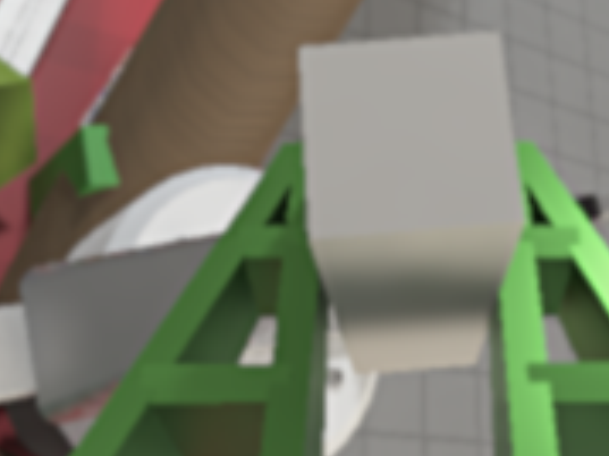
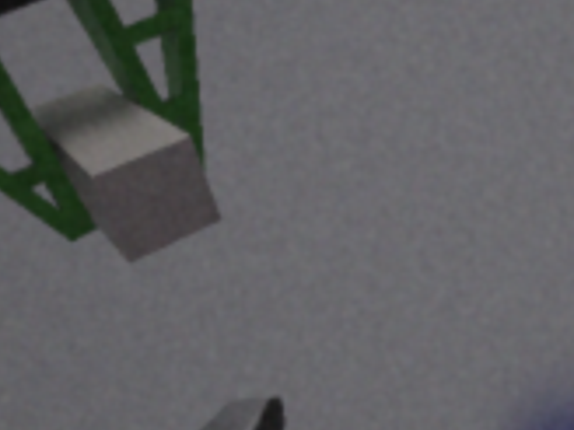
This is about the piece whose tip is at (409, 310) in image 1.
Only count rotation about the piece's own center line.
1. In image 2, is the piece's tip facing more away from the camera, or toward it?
toward
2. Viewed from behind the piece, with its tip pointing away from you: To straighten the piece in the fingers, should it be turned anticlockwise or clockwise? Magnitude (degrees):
5° clockwise
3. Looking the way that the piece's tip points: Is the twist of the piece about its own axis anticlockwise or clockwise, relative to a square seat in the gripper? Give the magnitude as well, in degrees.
5° anticlockwise
